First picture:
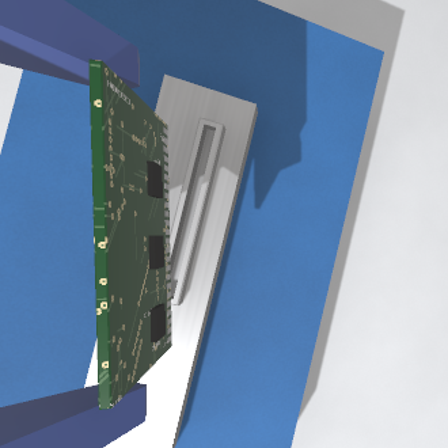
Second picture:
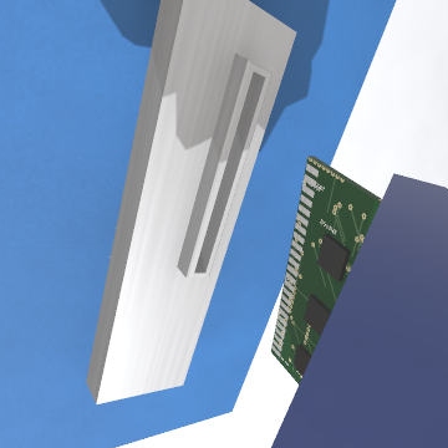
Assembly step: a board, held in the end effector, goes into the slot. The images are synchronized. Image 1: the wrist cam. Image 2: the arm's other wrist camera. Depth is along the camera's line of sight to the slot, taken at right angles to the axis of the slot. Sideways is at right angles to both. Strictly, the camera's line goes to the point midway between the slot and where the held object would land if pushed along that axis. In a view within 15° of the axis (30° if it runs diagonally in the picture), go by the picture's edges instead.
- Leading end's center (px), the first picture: (166, 236)
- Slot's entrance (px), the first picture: (188, 211)
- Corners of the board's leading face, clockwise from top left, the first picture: (159, 127), (167, 127), (172, 343), (164, 343)
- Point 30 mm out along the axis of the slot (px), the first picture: (161, 203)
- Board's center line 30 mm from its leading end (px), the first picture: (117, 237)
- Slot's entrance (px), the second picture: (226, 183)
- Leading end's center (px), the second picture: (288, 268)
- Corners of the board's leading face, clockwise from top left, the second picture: (306, 158), (313, 158), (276, 347), (270, 349)
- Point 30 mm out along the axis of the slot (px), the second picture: (297, 242)
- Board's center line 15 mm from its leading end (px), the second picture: (331, 308)
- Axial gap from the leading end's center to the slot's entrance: 28.4 mm
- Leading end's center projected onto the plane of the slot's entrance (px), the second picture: (226, 211)
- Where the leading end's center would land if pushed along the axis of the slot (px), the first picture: (190, 237)

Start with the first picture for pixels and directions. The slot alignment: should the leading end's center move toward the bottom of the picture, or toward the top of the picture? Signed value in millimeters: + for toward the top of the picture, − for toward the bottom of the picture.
7.4

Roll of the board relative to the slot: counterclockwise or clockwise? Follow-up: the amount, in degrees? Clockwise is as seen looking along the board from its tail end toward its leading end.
Counterclockwise, 13°

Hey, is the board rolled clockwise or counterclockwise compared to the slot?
Counterclockwise

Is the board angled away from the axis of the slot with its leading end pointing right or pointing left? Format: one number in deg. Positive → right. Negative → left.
0
